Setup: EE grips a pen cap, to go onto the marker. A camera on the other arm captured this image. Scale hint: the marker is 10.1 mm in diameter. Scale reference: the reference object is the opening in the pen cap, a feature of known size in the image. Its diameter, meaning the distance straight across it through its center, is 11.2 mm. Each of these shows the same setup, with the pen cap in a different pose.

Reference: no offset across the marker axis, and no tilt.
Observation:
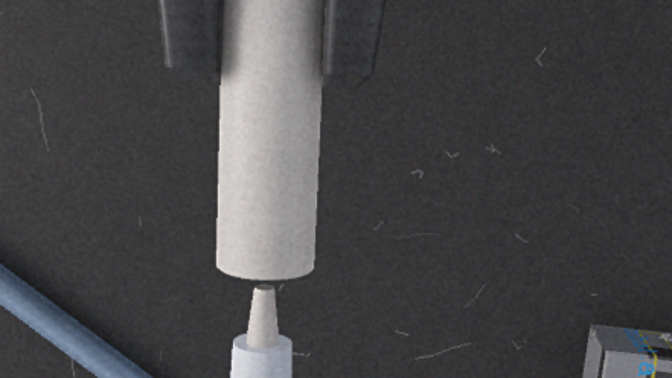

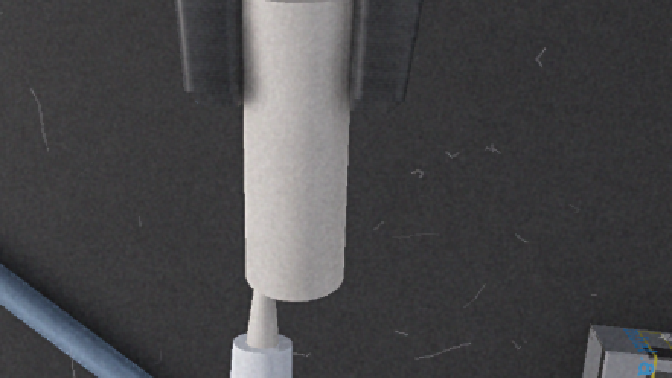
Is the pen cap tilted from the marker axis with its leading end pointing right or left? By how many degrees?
right, 1.7°
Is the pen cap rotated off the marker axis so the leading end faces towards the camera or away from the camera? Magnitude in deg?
away, 14.8°
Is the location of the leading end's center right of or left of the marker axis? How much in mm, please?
right, 4.6 mm
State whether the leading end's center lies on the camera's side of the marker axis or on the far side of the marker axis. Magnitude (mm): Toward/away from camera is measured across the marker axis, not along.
camera's side, 0.1 mm

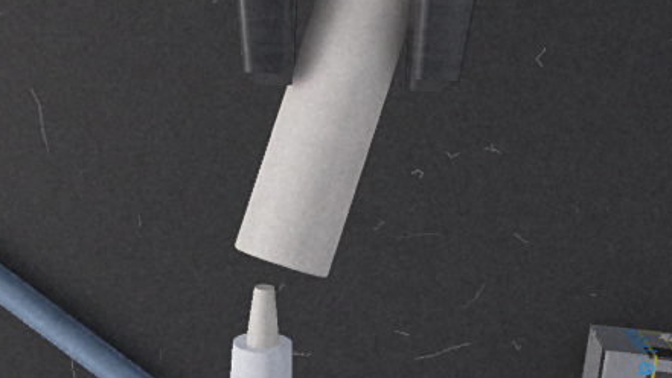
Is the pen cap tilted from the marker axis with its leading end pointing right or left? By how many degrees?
left, 16.2°
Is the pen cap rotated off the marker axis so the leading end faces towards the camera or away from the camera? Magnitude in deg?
towards, 11.9°
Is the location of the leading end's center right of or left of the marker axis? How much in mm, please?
right, 2.3 mm
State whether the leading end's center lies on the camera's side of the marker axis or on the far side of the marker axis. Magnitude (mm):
far side, 0.3 mm

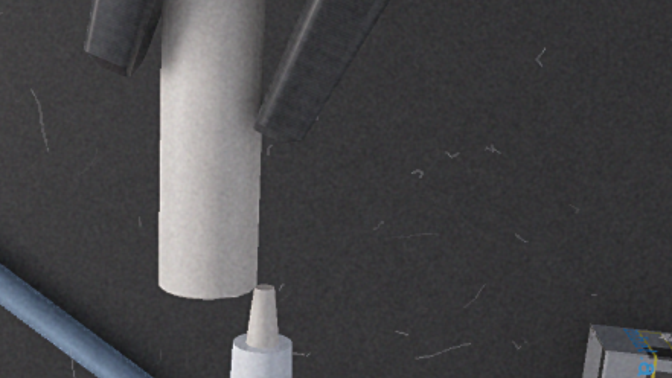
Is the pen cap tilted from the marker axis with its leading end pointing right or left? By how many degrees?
0.0°
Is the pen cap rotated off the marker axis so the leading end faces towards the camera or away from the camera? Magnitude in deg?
0.0°
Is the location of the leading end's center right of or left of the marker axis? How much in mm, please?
left, 8.6 mm

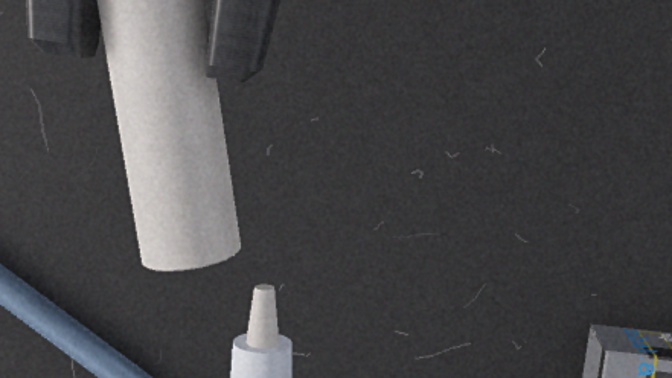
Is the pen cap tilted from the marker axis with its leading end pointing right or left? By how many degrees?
right, 9.7°
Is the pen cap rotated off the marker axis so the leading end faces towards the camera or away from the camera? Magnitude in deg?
away, 0.7°
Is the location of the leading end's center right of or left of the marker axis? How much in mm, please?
left, 11.0 mm
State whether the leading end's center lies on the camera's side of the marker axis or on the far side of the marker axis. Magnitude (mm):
camera's side, 1.3 mm

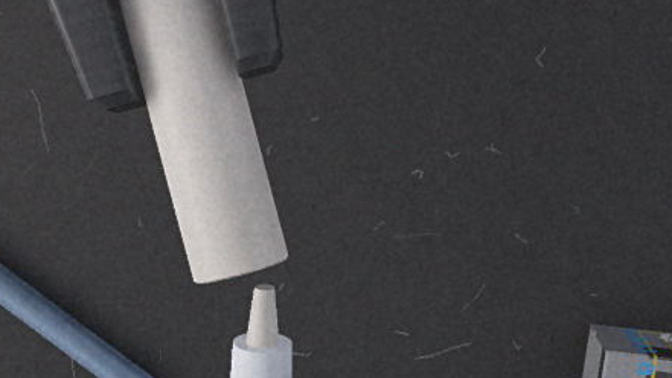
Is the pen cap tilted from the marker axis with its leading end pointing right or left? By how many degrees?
right, 16.6°
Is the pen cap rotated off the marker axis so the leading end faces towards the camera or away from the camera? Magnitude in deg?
towards, 10.3°
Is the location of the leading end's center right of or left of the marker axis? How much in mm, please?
left, 3.5 mm
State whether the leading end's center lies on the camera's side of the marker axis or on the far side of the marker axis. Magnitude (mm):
far side, 0.4 mm

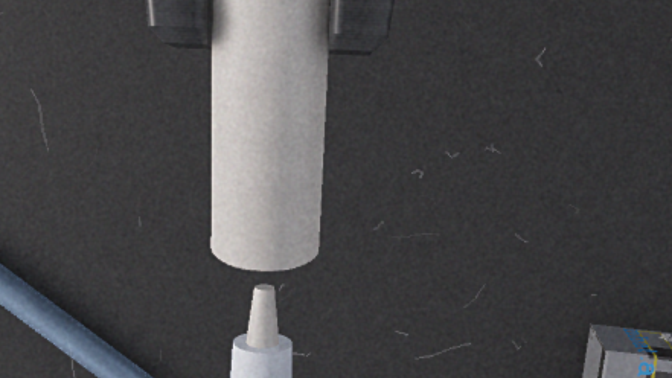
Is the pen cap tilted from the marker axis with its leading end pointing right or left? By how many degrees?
right, 0.4°
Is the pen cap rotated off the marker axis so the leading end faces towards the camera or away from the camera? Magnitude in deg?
away, 9.4°
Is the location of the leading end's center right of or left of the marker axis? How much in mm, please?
left, 0.1 mm
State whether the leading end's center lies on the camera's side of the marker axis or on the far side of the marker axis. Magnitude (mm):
camera's side, 11.5 mm
